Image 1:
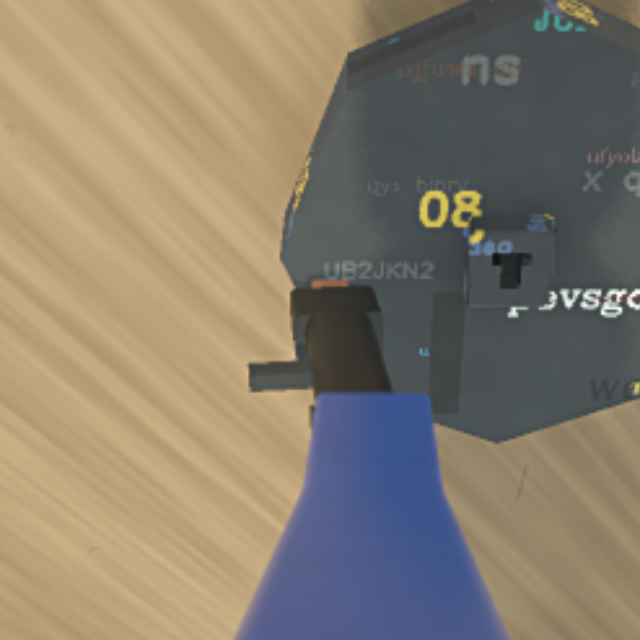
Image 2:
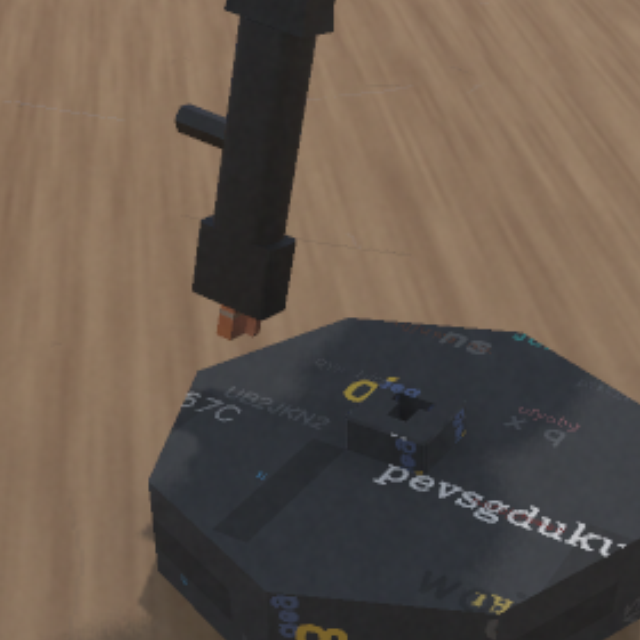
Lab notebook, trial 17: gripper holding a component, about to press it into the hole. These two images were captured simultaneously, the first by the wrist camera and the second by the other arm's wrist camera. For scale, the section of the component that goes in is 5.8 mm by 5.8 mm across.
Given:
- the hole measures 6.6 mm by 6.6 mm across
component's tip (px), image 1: (329, 296)
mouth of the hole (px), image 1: (511, 271)
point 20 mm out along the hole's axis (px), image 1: (525, 335)
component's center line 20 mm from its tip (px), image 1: (340, 344)
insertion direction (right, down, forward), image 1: [0.00, -0.65, 0.76]
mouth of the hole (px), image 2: (406, 408)
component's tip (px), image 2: (233, 332)
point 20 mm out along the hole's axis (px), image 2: (411, 290)
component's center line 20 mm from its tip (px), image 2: (251, 212)
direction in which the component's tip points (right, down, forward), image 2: [-0.21, 0.82, 0.53]
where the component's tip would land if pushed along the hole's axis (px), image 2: (235, 358)
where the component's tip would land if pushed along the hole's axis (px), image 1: (330, 281)

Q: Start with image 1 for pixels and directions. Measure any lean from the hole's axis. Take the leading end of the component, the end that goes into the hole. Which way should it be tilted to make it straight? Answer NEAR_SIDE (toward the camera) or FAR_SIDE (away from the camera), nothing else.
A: NEAR_SIDE

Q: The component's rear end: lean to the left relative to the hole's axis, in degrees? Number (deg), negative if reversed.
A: -7.1

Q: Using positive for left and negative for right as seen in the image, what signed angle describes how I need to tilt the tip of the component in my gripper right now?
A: -7.1°
